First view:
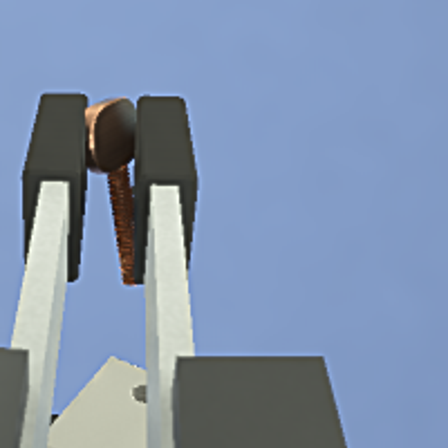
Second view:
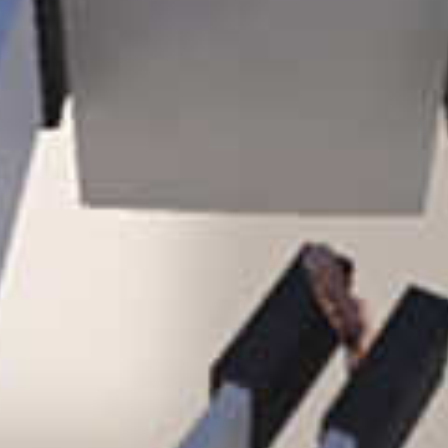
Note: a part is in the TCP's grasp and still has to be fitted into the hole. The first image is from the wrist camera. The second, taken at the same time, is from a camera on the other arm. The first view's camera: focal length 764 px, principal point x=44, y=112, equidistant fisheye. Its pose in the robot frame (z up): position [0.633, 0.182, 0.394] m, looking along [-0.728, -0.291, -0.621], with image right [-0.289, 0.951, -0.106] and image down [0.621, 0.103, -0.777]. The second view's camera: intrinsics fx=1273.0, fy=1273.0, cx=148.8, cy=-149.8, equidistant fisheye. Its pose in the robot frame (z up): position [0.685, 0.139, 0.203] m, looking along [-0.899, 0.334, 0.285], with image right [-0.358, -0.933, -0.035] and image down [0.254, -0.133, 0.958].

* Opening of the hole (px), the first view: x=144, y=392
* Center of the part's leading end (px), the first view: x=134, y=281
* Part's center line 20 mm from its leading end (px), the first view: x=116, y=167
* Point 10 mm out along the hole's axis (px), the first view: x=148, y=355
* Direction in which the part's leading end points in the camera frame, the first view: [0.17, 0.97, 0.16]
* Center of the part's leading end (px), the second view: x=318, y=255
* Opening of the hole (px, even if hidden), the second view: x=303, y=82
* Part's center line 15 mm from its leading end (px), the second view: x=344, y=314
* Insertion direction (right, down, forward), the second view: [-0.03, -0.87, -0.50]
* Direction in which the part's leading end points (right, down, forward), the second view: [-0.32, -0.75, -0.57]
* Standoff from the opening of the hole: 26.9 mm
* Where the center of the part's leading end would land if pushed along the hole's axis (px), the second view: x=332, y=92
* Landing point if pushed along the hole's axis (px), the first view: x=125, y=392
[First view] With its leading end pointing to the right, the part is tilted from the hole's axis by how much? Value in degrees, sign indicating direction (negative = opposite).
12
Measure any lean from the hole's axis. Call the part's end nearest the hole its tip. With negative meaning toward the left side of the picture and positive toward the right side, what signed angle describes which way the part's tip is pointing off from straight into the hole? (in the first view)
+12°
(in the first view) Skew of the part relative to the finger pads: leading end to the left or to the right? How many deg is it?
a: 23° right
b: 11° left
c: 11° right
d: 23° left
c
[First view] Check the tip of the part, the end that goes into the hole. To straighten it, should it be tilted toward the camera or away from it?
Away from it
